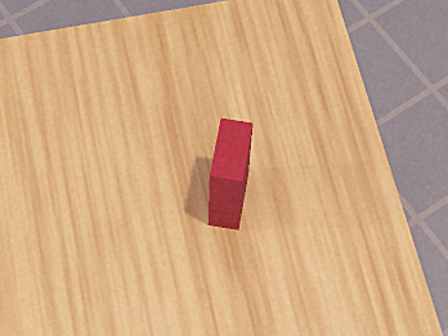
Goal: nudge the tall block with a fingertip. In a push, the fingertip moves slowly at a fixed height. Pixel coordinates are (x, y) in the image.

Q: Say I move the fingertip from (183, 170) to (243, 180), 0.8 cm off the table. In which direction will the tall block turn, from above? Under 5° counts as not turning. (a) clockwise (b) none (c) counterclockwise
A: a
